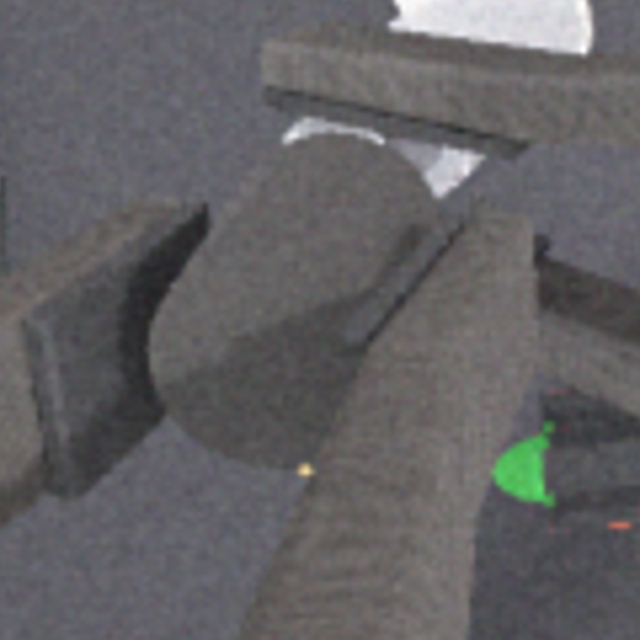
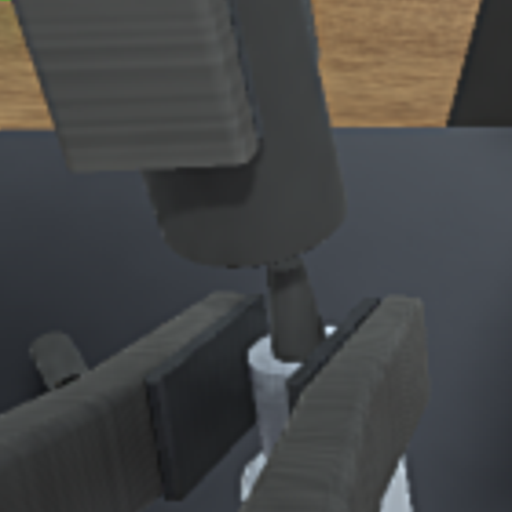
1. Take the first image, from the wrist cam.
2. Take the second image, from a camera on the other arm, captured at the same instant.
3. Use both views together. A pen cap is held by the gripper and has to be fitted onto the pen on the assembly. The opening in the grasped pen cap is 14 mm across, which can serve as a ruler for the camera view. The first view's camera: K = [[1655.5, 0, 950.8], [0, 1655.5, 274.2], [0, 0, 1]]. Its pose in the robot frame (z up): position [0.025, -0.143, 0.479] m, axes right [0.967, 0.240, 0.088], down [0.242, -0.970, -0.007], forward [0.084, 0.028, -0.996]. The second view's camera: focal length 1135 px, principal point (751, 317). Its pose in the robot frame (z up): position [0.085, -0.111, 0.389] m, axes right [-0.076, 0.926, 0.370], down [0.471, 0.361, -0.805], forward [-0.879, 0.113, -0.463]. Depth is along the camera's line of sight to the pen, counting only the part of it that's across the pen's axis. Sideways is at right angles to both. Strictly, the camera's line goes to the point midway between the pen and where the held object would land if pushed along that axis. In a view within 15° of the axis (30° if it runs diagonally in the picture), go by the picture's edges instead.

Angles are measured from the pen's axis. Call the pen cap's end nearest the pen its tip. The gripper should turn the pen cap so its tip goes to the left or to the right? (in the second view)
So the tip goes to the left.
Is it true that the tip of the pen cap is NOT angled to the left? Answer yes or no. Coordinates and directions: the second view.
yes
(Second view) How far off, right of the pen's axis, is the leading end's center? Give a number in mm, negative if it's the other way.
-1.8
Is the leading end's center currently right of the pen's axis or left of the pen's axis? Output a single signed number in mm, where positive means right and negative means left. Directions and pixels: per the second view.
-1.8
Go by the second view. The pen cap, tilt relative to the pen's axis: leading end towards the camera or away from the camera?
Away
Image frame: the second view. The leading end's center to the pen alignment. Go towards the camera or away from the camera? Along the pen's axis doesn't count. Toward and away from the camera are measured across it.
Away
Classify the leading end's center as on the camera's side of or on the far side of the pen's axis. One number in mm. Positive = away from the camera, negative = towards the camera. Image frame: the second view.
-6.9
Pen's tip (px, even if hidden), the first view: (297, 197)
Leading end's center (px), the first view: (341, 225)
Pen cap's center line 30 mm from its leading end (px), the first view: (282, 352)
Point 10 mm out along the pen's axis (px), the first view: (255, 229)
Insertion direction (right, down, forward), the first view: [0.00, -0.33, 0.94]
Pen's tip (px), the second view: (285, 263)
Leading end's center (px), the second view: (257, 217)
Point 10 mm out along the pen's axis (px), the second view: (269, 178)
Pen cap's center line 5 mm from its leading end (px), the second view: (245, 175)
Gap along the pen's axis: 8.5 mm
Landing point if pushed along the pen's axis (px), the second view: (272, 292)
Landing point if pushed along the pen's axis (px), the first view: (372, 198)
